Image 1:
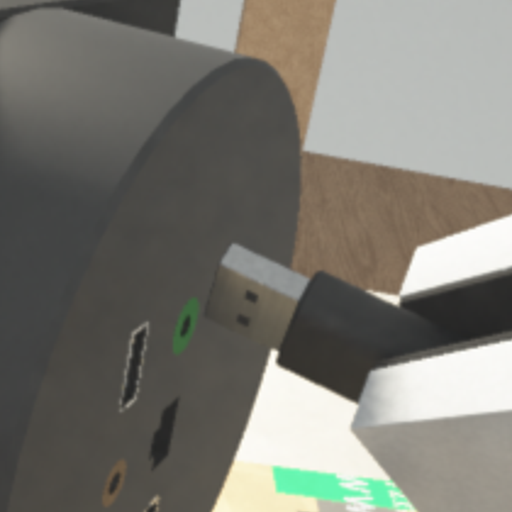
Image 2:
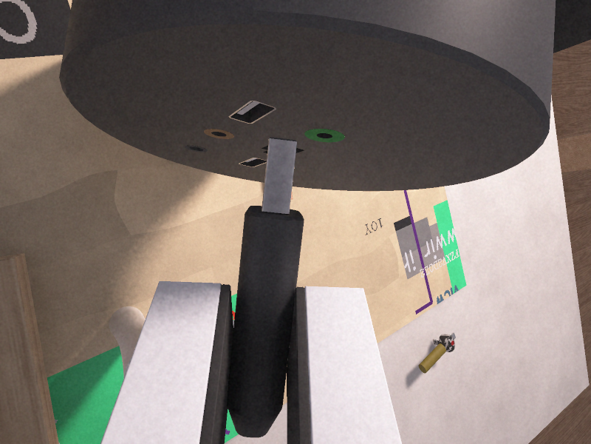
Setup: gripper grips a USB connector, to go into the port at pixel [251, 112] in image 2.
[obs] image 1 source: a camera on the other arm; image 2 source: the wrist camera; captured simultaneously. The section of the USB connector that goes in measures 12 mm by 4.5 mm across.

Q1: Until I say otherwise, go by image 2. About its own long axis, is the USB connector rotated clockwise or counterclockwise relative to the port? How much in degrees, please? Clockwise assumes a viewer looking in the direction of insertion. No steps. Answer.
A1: 26.1° counterclockwise
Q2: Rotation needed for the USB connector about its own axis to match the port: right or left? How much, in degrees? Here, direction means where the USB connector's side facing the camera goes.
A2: 26.1° right
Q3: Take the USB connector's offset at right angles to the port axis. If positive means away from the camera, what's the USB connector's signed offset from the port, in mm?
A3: -16 mm
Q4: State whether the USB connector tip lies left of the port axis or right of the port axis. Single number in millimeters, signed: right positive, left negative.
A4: 6
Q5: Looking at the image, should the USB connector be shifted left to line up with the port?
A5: Yes
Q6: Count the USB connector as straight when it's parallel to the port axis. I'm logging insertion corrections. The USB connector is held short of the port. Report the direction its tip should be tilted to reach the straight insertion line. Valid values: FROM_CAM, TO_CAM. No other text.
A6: FROM_CAM
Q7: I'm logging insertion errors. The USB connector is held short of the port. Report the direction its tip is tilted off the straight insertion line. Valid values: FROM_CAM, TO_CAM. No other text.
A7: TO_CAM
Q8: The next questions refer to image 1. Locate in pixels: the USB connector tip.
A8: [216, 280]
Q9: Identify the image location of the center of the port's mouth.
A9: [133, 367]
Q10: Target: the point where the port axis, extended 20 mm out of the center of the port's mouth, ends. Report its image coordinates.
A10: [257, 411]
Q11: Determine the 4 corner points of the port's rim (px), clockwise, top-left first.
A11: [132, 334], [147, 323], [134, 397], [120, 410]
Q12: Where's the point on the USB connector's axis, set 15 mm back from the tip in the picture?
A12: [315, 326]
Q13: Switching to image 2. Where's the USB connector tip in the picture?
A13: [282, 141]
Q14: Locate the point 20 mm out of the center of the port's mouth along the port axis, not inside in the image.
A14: [240, 204]
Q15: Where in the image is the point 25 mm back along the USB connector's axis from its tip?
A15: [267, 282]
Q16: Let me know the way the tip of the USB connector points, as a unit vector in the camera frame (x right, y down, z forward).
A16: [0.11, -0.99, -0.12]
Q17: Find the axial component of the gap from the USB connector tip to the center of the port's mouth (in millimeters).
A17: 10
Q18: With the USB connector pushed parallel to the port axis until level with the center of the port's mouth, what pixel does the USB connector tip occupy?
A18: [288, 84]
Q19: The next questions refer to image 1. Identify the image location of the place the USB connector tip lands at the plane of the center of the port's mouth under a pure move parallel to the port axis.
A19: [149, 258]
